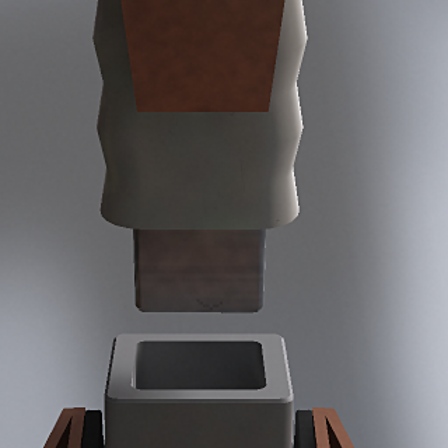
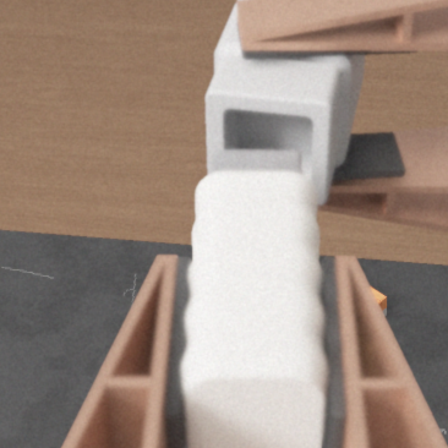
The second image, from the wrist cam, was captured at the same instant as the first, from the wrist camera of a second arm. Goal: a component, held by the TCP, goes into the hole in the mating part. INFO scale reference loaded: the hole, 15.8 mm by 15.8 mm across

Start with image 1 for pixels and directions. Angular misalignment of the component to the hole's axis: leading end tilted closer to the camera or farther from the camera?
farther
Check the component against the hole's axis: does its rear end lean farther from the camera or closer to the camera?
closer
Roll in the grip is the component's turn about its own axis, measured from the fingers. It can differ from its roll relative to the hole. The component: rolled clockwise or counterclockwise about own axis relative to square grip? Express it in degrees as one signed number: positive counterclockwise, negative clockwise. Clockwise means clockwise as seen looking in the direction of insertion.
0
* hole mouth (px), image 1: (198, 364)
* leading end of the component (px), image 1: (199, 282)
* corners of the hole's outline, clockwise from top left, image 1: (136, 340), (261, 340), (267, 389), (130, 389)
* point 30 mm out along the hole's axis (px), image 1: (198, 115)
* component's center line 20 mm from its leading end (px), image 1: (199, 121)
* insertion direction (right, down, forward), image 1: [0.00, 0.92, 0.40]
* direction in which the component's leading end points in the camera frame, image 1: [0.00, 0.83, 0.56]
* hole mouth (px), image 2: (267, 150)
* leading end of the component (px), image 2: (256, 184)
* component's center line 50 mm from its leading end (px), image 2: (254, 403)
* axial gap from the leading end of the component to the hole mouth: 10.3 mm
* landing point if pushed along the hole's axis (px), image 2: (267, 150)
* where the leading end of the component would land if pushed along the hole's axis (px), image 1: (199, 364)
